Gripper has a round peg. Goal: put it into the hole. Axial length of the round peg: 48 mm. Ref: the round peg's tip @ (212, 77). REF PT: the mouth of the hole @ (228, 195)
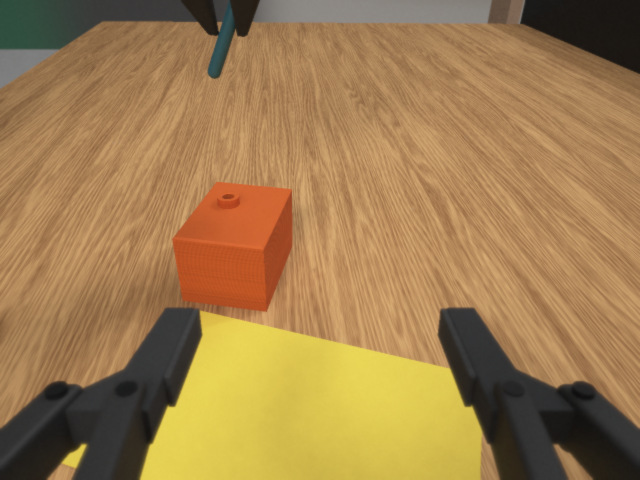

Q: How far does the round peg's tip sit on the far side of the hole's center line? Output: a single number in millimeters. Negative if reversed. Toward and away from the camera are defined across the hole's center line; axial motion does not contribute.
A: -1.2
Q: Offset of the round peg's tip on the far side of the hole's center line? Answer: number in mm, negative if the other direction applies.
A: -1.2
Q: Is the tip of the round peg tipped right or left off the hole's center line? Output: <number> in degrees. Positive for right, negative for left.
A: -22.6
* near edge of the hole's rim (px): (228, 198)
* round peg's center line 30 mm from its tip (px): (230, 22)
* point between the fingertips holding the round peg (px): (228, 34)
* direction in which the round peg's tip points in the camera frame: [-0.40, 0.79, 0.47]
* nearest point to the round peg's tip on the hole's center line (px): (217, 77)
